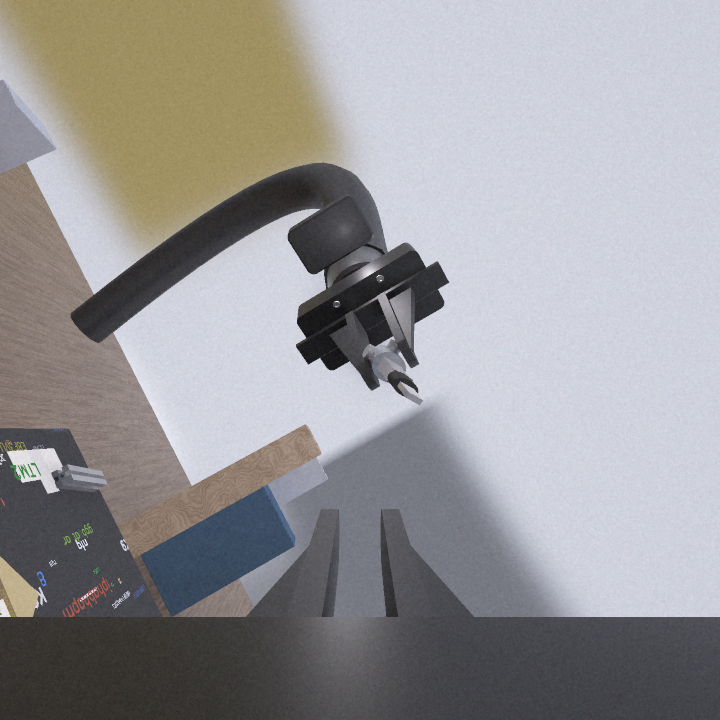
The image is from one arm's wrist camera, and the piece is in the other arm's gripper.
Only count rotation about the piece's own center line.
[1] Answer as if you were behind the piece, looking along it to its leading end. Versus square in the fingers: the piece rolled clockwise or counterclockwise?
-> Clockwise
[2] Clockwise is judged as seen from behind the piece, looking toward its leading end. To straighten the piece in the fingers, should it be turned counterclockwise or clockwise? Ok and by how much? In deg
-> Counterclockwise, 27°
